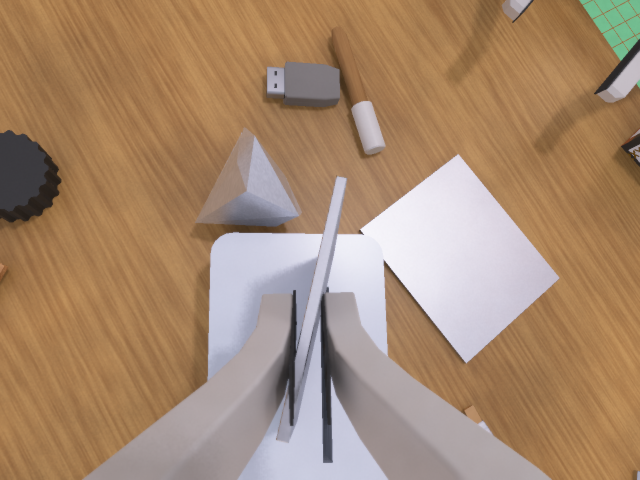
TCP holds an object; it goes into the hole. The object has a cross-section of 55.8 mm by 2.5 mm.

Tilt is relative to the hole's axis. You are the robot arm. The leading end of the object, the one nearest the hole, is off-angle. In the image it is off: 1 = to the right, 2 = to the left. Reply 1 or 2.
1
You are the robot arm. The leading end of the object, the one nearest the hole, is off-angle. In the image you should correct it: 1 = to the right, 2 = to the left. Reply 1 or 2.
2
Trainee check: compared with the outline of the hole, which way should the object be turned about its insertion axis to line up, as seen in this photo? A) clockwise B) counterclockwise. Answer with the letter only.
B
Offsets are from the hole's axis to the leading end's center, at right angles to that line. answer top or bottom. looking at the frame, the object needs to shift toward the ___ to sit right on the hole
bottom
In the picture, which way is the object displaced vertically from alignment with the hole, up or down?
Up
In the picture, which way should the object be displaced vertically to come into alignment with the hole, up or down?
Down
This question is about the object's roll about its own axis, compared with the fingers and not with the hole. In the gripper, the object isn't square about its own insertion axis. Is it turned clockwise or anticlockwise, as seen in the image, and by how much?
clockwise, 14°
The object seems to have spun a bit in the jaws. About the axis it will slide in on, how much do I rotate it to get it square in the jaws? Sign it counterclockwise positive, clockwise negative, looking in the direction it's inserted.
14°
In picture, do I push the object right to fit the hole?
Yes
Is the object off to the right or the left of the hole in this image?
The left
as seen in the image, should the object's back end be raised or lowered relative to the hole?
it should be lowered.
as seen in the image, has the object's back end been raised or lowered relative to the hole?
it's been raised.
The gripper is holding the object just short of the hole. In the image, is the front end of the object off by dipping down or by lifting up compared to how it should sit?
down
